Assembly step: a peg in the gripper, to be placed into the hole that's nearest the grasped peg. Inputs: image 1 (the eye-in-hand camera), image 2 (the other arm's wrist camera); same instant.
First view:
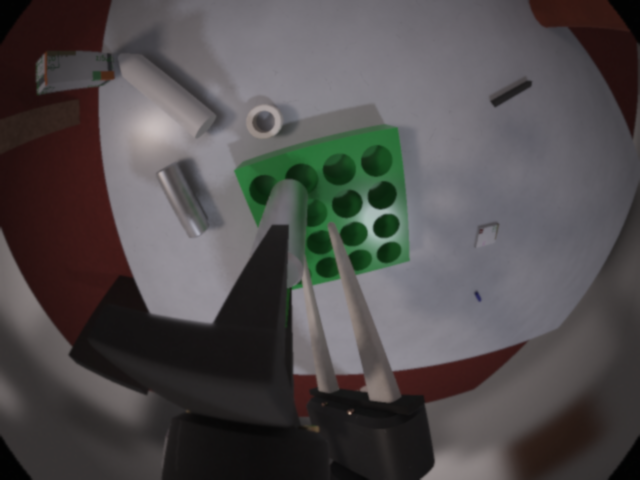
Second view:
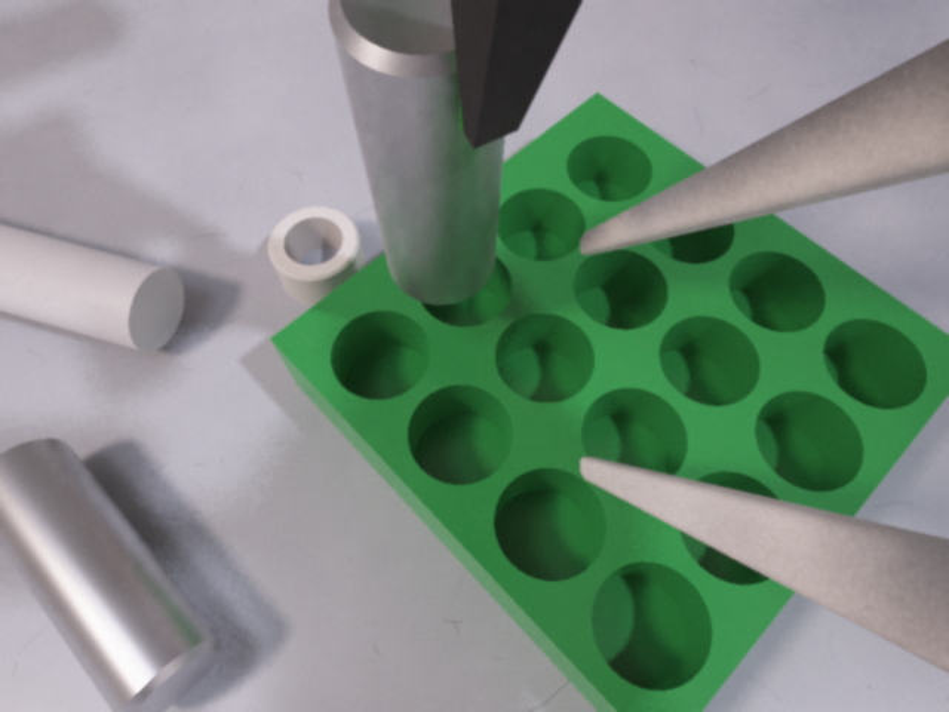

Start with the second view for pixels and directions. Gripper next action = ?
Tilt the peg's tail end 6 degrees to the far side, pivoting on its leading end. Shift the peg 5.8 mm right and 7.2 mm to the far side. Then push it straight in.
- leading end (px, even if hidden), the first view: (289, 195)
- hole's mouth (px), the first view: (301, 179)
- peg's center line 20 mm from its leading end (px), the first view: (286, 209)
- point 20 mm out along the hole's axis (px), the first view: (301, 187)
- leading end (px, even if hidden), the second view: (441, 259)
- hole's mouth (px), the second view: (464, 285)
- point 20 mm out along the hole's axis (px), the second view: (463, 243)
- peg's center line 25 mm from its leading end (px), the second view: (437, 202)
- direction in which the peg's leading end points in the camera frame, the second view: [-0.01, 0.34, 0.94]
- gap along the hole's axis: 23.7 mm
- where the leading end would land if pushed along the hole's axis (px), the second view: (445, 308)
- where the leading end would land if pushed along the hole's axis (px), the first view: (291, 184)
